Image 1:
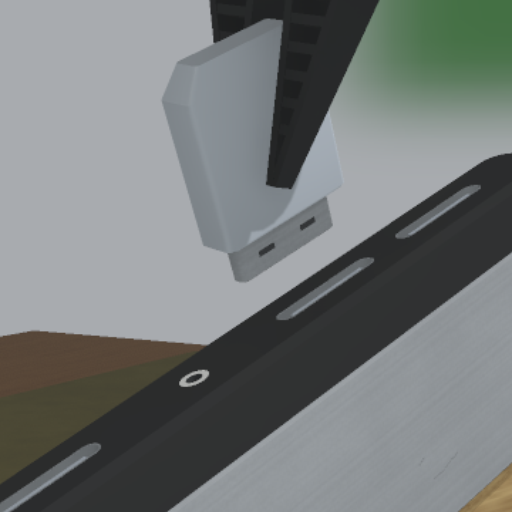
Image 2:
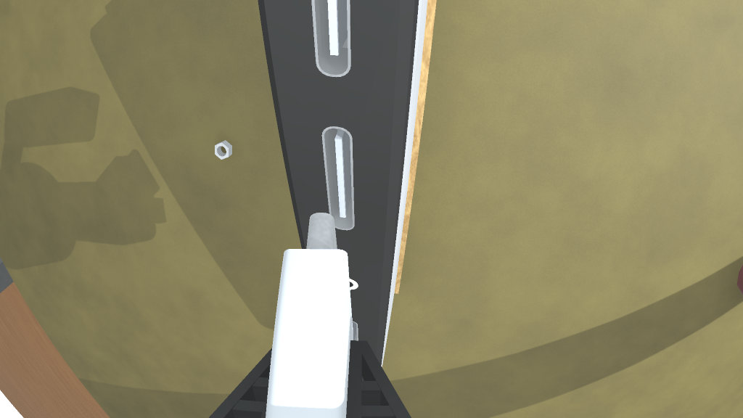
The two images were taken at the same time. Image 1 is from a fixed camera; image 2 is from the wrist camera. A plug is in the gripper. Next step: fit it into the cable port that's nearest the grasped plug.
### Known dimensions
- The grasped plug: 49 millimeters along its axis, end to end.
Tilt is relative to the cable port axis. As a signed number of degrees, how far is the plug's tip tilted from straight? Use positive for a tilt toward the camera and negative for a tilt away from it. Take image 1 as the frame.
-8°

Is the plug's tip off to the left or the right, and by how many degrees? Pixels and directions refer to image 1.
The left, 6°

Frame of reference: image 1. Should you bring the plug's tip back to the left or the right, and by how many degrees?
The right, 6°

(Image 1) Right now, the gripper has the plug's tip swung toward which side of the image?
Left

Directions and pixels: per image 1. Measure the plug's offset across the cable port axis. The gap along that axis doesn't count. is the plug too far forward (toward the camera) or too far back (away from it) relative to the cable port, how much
too far forward, 4.3 mm

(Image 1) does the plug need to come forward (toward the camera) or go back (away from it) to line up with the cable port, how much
back, 4.3 mm

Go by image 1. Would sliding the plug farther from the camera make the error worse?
No

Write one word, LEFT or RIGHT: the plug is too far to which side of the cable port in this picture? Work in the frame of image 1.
LEFT
